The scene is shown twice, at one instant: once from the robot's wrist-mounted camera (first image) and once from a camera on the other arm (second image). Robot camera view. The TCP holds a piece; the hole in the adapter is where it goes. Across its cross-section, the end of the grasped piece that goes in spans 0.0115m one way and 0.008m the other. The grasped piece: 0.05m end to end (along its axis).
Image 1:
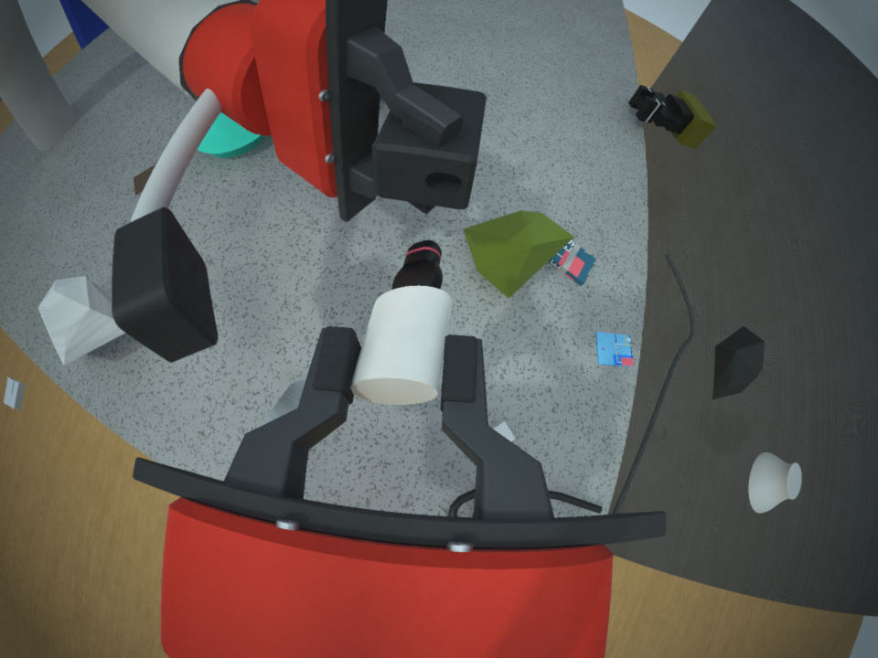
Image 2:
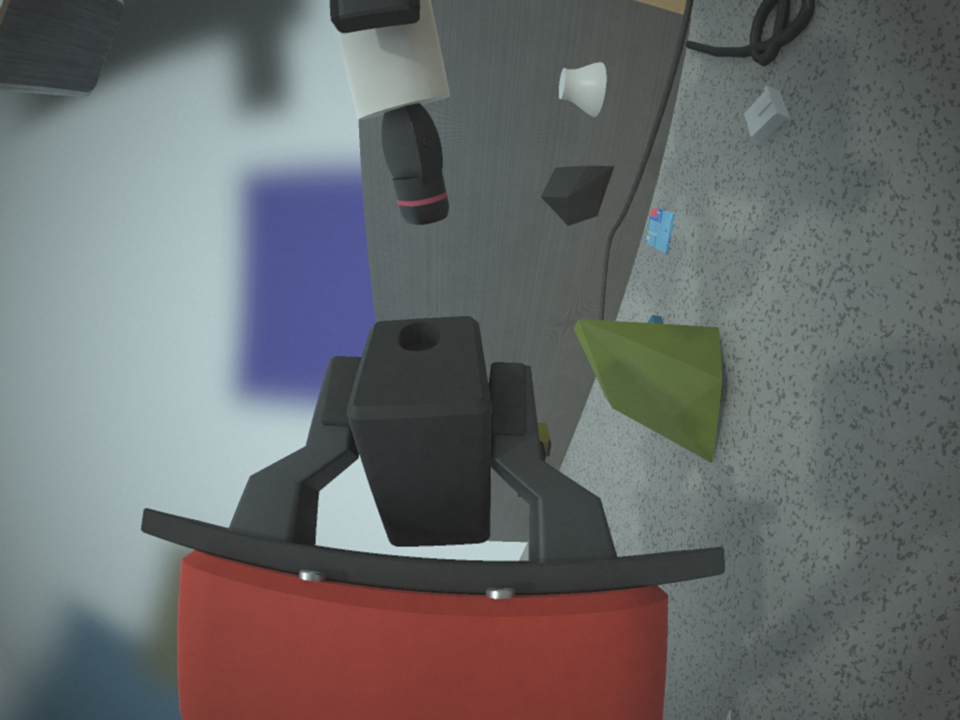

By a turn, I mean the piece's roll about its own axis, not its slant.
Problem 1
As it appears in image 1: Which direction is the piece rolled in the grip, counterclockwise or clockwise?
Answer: counterclockwise

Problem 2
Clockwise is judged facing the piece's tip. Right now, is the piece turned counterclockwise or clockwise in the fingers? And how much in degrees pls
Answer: 29 degrees clockwise

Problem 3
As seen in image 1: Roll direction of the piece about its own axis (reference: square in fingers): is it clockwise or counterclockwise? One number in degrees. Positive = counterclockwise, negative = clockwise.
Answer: 29

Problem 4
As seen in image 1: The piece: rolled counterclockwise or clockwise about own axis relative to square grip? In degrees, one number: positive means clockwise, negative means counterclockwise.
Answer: -29
